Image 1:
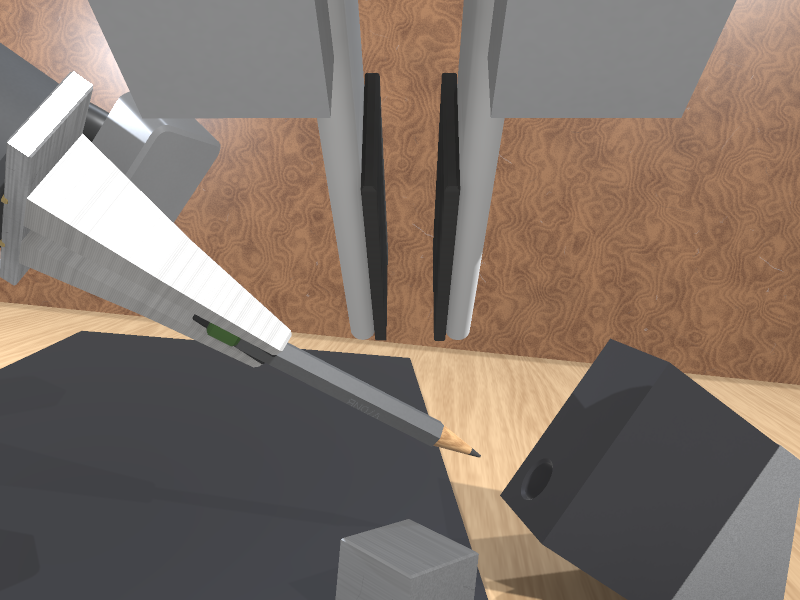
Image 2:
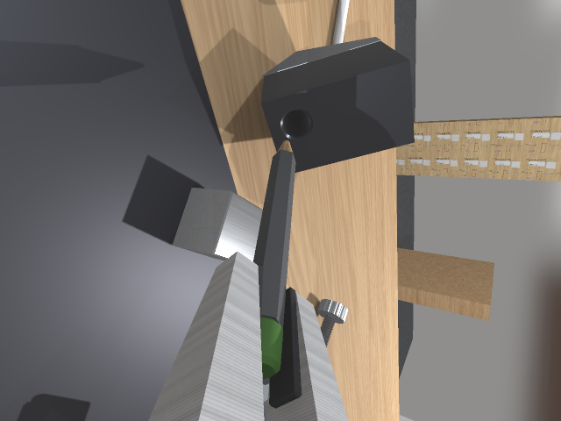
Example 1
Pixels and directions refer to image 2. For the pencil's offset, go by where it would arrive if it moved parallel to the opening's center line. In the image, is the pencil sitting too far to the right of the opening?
No
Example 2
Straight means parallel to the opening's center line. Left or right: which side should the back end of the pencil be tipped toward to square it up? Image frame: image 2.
Right
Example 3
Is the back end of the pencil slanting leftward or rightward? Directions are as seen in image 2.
It slants leftward.
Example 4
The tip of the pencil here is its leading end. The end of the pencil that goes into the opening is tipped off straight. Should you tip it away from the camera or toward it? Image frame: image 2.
away
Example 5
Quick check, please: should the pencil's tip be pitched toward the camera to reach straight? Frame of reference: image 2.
No
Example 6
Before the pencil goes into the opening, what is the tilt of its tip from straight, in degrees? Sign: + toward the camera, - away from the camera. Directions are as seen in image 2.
+3°
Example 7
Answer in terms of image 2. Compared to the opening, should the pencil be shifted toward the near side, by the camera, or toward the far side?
Toward the far side, 2.3 mm.
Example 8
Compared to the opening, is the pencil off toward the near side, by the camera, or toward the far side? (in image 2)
Toward the near side, 2.3 mm.
